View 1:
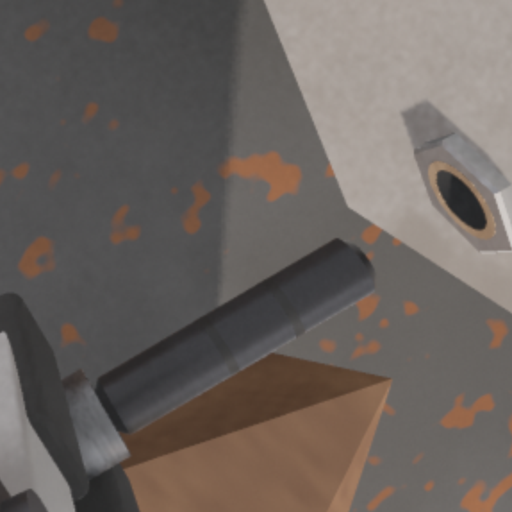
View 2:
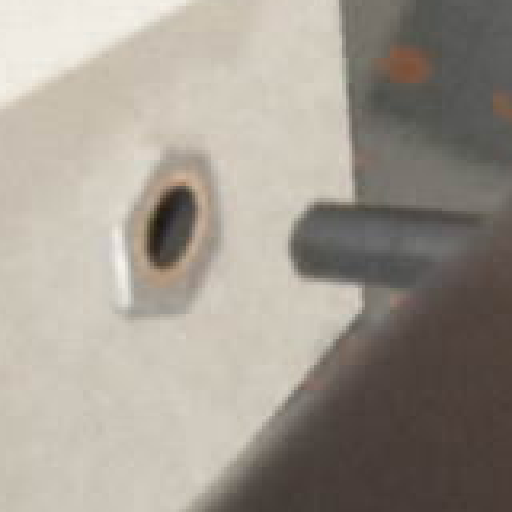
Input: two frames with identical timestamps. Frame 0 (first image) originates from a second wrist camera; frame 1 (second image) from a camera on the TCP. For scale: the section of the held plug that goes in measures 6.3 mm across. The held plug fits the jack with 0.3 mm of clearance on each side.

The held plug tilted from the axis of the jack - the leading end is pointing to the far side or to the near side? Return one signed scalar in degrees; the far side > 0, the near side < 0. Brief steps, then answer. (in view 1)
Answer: If it were straight, the held plug would be seen about 73° from end-on
It's seen about 73° from end-on
Its tail end leans 73 - 73 = 0°
=> 0
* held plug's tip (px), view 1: [361, 260]
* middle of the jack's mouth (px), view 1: [460, 200]
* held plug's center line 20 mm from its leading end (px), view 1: [191, 360]
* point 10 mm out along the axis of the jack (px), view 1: [375, 249]
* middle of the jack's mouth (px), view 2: [172, 226]
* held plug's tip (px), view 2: [302, 238]
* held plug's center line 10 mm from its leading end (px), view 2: [417, 249]
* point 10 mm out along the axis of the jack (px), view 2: [283, 237]
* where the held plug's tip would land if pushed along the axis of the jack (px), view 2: [171, 225]
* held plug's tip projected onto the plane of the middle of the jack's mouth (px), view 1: [462, 201]
